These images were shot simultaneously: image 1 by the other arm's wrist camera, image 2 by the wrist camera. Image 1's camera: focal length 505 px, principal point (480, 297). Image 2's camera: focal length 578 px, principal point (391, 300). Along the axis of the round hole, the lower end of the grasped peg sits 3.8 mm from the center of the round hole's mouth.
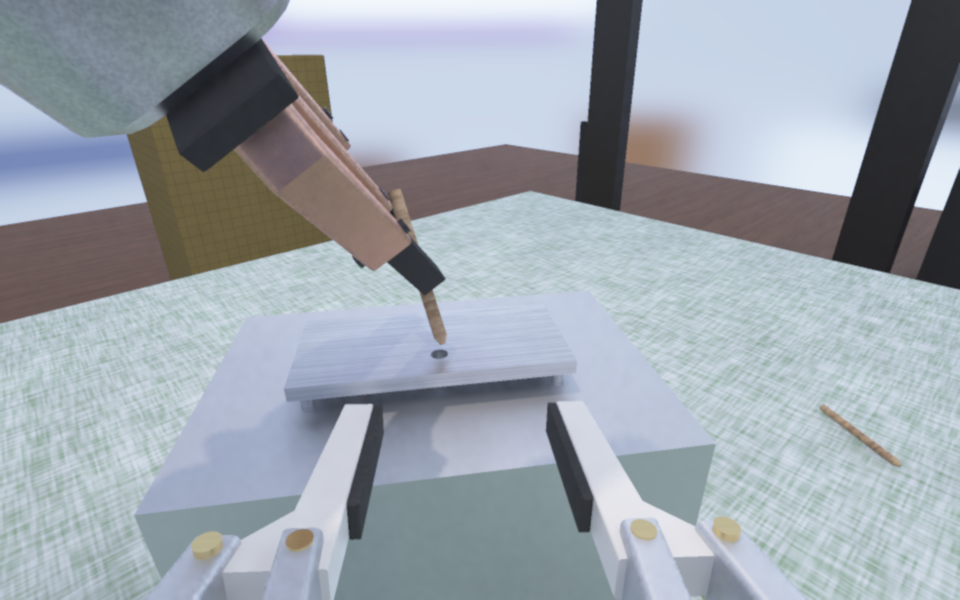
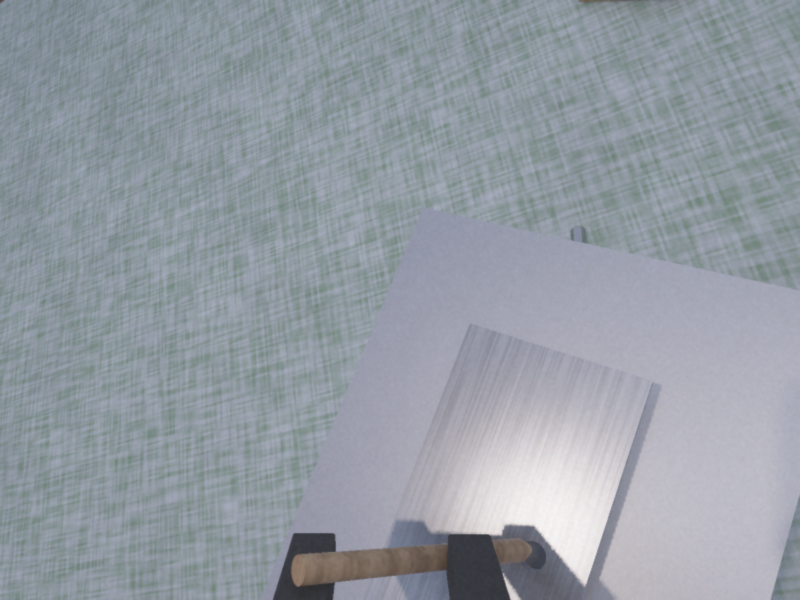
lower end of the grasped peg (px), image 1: (442, 344)
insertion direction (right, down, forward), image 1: [0.01, 0.90, 0.43]
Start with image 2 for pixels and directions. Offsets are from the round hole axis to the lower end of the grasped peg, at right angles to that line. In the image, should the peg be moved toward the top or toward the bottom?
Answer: Bottom
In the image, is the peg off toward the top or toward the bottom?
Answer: Top
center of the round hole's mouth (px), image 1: (439, 354)
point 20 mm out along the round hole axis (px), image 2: (515, 562)
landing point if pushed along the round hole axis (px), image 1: (443, 352)
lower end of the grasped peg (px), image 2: (528, 549)
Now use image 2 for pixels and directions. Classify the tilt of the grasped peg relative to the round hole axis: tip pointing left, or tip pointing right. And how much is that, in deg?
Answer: right, 31 degrees
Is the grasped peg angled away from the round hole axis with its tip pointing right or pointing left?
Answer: right
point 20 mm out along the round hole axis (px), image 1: (436, 307)
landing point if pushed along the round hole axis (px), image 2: (531, 548)
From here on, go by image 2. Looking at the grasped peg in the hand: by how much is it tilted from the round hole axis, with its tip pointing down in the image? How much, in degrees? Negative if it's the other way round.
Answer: -1
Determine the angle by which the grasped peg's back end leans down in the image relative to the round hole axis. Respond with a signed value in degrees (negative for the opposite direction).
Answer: +1
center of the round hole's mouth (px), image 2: (531, 555)
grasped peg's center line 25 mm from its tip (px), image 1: (423, 282)
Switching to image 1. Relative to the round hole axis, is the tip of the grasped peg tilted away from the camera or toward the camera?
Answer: toward
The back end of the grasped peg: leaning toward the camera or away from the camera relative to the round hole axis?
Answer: away
